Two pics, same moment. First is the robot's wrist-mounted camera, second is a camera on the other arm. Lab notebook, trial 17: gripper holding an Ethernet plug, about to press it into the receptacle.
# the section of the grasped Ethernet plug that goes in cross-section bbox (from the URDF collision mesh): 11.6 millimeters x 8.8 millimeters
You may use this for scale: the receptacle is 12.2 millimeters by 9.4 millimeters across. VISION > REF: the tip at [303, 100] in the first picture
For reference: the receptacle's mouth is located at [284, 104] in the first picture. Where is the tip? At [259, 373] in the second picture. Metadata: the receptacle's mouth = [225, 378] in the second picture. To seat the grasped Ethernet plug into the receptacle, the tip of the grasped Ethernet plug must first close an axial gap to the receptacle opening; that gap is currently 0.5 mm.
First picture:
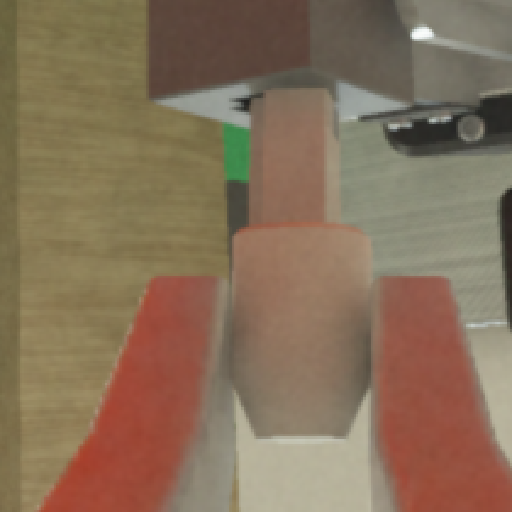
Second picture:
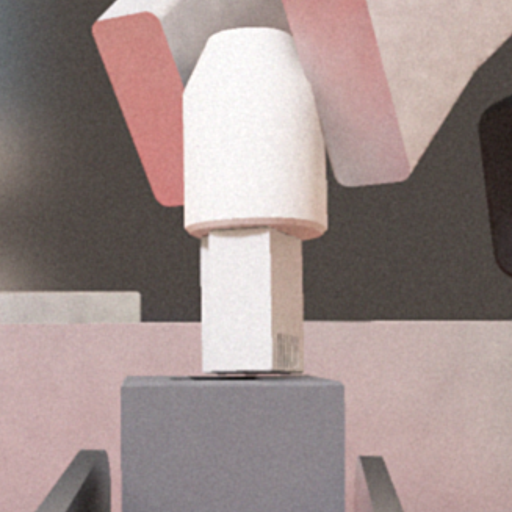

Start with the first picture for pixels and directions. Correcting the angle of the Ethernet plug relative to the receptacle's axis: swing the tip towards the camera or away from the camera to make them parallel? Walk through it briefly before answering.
If it were straight, the Ethernet plug would be seen about 77° from end-on
It's seen about 74° from end-on
Its back end leans 77 - 74 = 3° towards the camera, so its tip points away from the camera
Final answer: Towards
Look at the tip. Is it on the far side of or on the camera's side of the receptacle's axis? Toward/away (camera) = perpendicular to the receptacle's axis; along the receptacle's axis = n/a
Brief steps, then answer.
The first picture: tip at [303, 100], receptacle at [284, 104]
The second picture: tip at [259, 373], receptacle at [225, 378]
Let g be the gap along the axis, d the offset away from the first picture's camera, and s the offset to the right in the first picture
s ≈ 2.2 mm
In the first picture it looks -0.4 mm out along the axis: 0.97 g + 0.23 d = -0.4
In the second picture it looks 3.6 mm across the axis (right is positive): -0.49 d + 0.87 s = 3.6
Solving: g = 0.4 mm, d = -3.4 mm
Final answer: Camera's side
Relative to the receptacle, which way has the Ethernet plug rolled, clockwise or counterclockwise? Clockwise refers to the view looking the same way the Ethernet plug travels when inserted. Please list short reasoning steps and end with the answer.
Across its tip, its midline runs from [264, 102] to [343, 99]
Matched to the receptacle, that would run from [271, 106] to [337, 94]
So it's rolled about 24° clockwise
Final answer: Clockwise
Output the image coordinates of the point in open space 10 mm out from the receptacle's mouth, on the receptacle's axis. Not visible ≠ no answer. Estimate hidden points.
[286, 192]
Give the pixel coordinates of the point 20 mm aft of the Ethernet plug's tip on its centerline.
[302, 282]
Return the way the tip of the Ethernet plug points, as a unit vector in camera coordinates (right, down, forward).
[0.00, -0.95, 0.32]
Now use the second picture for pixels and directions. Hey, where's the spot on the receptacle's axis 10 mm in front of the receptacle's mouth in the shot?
[225, 283]
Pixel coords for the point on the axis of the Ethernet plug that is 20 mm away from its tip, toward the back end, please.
[255, 188]
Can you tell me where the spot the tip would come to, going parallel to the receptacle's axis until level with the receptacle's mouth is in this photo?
[259, 377]
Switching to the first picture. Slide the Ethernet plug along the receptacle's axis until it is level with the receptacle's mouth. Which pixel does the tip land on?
[303, 96]
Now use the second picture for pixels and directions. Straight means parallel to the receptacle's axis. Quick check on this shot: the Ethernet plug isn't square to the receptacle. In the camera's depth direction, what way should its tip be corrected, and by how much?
Away from the camera, 3°
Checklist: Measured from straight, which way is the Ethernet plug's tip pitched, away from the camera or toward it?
The tip is pitched 3° toward the camera.
